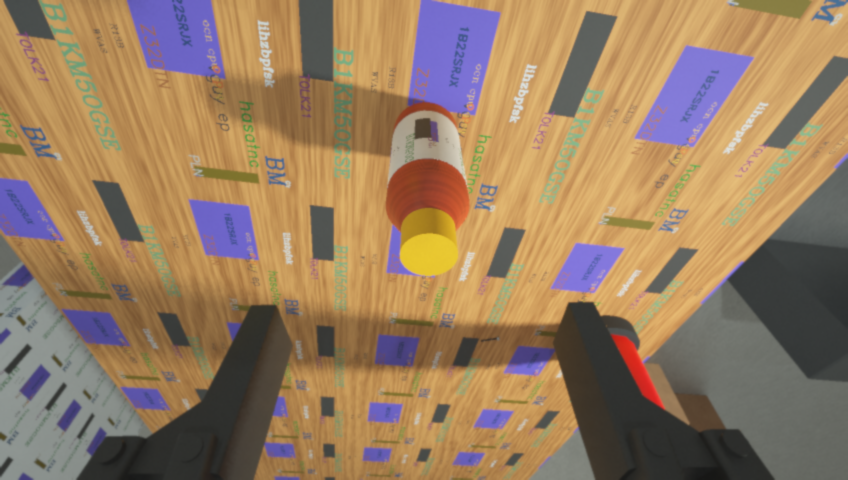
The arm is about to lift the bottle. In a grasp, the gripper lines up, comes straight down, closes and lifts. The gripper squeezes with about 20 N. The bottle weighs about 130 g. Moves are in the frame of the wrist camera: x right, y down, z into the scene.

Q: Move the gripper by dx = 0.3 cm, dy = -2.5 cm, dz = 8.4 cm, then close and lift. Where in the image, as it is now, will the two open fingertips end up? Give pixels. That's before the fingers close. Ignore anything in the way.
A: (352, 238) and (506, 236)

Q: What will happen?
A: It's held firmly, and lifts cleanly.

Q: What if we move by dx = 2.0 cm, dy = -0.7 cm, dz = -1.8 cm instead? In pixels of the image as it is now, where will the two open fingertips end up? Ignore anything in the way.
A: (344, 316) and (674, 312)

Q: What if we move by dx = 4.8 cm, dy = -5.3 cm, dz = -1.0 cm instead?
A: (459, 129) and (760, 126)

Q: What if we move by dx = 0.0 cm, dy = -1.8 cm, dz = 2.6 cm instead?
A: (312, 258) and (533, 256)

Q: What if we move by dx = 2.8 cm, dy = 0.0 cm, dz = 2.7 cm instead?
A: (393, 308) and (611, 306)

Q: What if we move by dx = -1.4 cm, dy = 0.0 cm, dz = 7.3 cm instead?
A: (312, 291) and (475, 289)

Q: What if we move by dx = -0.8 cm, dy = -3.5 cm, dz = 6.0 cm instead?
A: (316, 215) and (492, 214)

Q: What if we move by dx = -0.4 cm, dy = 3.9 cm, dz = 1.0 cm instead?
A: (285, 448) and (536, 445)

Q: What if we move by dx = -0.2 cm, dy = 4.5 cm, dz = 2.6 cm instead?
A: (305, 440) and (526, 437)
